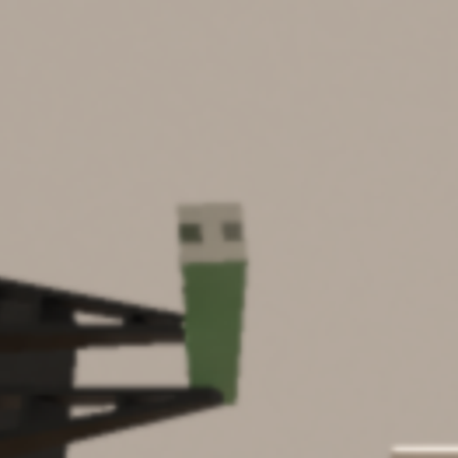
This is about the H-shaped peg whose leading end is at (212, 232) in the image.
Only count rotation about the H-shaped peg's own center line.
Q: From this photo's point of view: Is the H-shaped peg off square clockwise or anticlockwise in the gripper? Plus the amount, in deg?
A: 9° anticlockwise

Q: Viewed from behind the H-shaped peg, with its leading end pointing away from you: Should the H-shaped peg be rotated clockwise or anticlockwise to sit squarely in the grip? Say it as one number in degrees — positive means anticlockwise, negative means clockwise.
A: 9

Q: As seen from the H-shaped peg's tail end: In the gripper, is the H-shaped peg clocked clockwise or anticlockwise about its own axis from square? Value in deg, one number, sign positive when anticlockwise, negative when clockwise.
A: -9
